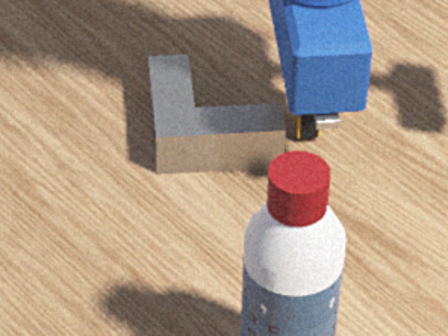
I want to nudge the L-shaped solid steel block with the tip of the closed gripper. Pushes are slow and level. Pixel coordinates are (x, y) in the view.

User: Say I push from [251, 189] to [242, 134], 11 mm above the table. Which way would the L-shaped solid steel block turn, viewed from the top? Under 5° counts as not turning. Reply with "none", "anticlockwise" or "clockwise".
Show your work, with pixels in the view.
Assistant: In the view, it goes mostly up.
The center of mass is at [199, 123].
The push's line passes right of the center of mass.
Pushing up, right of the center of mass, turns it counterclockwise.
Answer: anticlockwise
